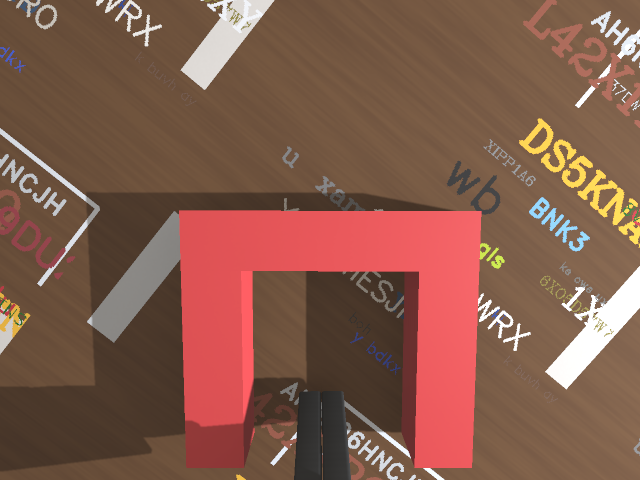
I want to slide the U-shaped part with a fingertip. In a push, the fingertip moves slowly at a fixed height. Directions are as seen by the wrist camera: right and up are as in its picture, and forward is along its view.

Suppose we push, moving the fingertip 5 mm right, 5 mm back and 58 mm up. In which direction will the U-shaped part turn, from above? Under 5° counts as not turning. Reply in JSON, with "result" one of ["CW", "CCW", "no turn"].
{"result": "no turn"}

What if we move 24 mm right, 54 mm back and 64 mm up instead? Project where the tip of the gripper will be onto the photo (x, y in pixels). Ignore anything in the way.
[465, 175]
